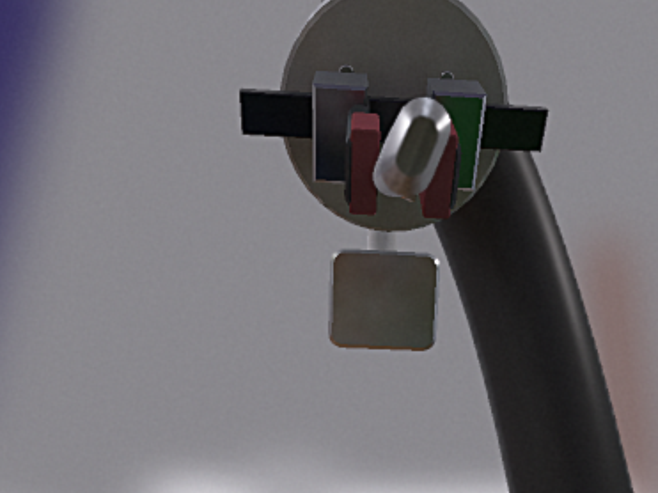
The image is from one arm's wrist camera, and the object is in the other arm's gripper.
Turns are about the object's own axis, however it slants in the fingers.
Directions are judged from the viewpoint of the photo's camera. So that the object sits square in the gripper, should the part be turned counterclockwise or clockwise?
counterclockwise
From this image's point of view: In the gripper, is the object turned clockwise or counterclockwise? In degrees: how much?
clockwise, 21 degrees
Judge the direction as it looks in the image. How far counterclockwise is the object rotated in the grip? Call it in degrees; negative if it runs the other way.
-21
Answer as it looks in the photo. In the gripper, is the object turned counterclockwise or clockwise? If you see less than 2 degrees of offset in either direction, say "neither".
clockwise
